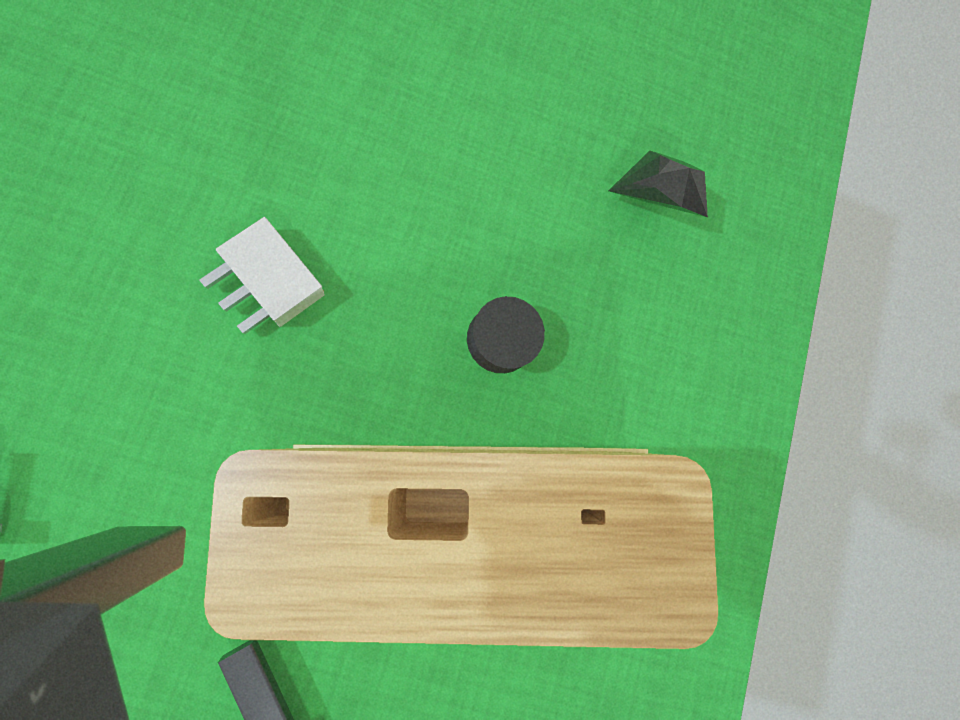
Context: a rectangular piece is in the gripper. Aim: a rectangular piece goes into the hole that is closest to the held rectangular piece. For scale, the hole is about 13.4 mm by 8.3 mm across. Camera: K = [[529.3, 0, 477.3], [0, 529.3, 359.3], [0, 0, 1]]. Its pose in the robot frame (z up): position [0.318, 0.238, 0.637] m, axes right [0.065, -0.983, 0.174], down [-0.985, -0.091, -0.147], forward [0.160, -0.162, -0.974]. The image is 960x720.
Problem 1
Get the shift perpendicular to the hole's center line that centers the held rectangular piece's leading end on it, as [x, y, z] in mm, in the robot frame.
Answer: [-0.2, -0.1, 0.0]
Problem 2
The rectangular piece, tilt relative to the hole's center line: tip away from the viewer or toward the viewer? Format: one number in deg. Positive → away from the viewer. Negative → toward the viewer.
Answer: 9
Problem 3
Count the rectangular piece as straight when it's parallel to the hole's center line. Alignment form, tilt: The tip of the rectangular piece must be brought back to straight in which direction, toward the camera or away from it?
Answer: The tip must be brought back 9° toward the camera.
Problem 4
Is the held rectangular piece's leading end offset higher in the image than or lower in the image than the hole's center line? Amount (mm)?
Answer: higher, 0.2 mm
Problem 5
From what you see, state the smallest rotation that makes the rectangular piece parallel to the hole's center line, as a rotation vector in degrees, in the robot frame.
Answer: [-10, 0, 0]
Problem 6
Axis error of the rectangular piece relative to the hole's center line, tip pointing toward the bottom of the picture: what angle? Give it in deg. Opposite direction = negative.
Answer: -3
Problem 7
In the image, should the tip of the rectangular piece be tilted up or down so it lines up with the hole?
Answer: down
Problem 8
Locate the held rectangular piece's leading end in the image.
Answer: [147, 547]
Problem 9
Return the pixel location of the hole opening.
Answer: [265, 511]
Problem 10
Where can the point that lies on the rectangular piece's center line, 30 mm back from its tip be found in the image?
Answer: [39, 595]
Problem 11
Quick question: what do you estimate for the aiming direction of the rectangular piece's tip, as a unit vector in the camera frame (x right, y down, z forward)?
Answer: [-0.14, 0.14, 0.98]
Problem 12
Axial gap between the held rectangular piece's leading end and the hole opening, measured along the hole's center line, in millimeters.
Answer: 52.1 mm
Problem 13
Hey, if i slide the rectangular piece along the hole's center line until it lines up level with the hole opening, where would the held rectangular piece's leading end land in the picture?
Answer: [265, 511]
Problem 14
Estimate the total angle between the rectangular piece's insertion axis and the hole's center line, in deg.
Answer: 10°
